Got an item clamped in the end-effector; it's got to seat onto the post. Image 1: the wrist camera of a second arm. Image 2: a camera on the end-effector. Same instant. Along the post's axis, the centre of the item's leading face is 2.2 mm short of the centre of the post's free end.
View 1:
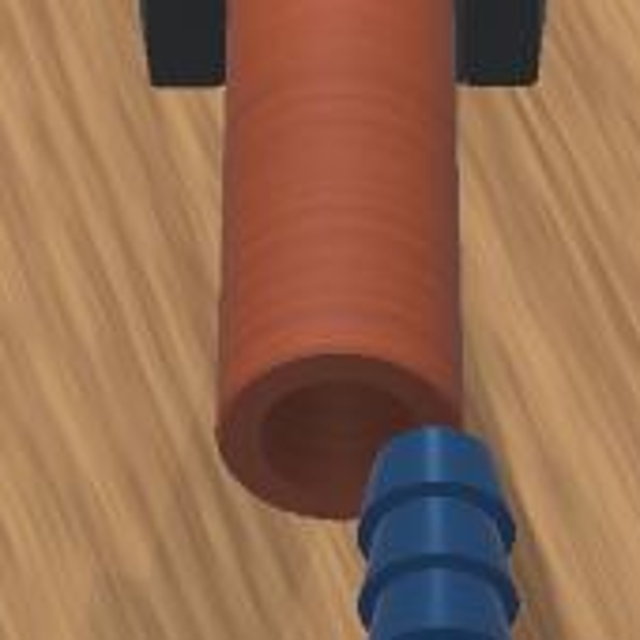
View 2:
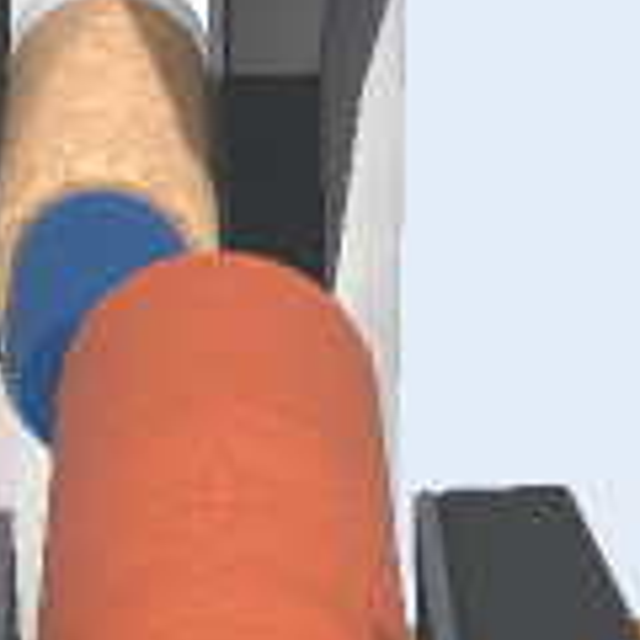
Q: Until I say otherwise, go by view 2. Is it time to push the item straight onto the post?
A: Not yet. Move the item 0.005 m to the left. Then guide it straight on.
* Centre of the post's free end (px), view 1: [434, 469]
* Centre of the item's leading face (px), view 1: [340, 439]
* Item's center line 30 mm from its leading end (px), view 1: [340, 32]
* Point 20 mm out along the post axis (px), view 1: [426, 180]
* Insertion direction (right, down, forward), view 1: [0.02, 0.85, -0.53]
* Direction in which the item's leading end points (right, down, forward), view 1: [0.02, 0.84, -0.55]
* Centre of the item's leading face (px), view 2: [218, 407]
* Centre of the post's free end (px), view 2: [97, 391]
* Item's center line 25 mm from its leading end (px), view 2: [222, 617]
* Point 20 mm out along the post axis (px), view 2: [92, 539]
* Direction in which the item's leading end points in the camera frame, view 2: [-0.02, -0.39, 0.92]
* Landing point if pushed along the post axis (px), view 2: [217, 392]
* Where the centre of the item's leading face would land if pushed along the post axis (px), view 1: [340, 473]
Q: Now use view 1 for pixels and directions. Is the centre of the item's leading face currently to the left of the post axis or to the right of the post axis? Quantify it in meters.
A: Left, 0.005 m
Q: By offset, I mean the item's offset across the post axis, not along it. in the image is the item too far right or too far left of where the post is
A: too far left
